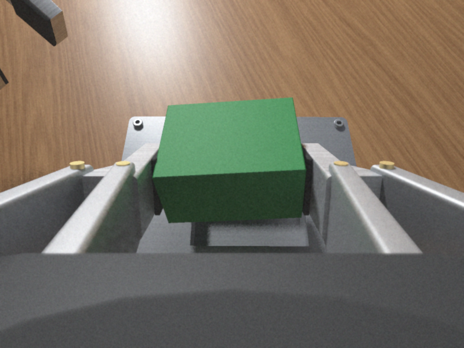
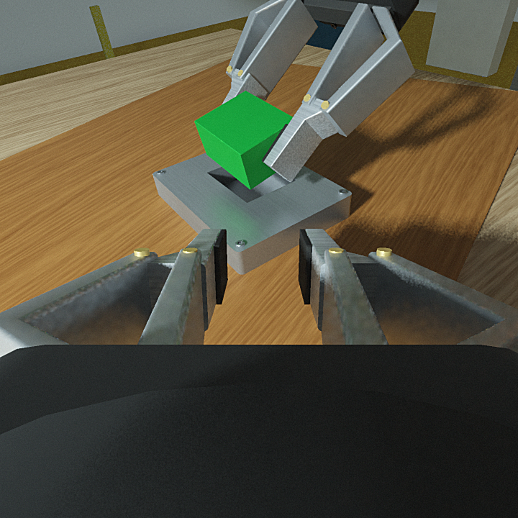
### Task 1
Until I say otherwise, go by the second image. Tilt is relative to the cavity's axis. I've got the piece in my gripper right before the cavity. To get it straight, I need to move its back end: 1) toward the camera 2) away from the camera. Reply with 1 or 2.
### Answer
2
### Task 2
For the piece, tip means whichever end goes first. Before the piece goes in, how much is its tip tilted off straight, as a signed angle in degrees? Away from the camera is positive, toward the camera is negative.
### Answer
+10°
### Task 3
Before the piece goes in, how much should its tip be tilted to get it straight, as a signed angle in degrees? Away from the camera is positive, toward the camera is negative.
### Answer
-10°
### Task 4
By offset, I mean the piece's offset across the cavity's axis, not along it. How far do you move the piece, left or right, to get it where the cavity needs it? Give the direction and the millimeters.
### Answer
2.8 mm left
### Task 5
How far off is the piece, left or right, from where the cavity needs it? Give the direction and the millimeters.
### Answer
2.8 mm right
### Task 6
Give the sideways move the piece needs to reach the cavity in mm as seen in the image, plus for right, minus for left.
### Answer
-2.8 mm
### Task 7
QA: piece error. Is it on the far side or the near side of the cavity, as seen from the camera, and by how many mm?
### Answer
Near side, 6.6 mm
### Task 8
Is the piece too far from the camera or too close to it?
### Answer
Too close to the camera, by 6.6 mm.
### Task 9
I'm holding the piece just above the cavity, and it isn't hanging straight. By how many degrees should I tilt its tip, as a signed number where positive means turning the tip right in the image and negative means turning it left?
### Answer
-7°
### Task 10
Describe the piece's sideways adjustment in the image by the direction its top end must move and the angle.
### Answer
Right, 7°
